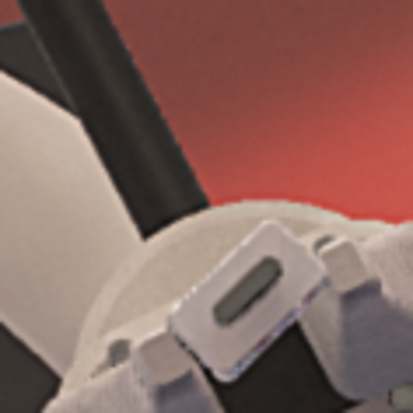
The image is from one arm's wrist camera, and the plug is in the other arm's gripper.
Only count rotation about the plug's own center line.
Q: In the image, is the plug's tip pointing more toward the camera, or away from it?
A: Toward

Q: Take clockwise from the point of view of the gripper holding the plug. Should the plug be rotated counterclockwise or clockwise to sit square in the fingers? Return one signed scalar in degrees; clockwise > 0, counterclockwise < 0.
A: -18

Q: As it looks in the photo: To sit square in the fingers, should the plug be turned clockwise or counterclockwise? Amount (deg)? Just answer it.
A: 18° clockwise

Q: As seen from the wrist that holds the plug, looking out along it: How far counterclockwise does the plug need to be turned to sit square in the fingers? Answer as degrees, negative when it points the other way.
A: +18

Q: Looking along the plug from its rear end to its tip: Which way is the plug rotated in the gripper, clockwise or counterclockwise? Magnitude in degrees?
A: 18° clockwise
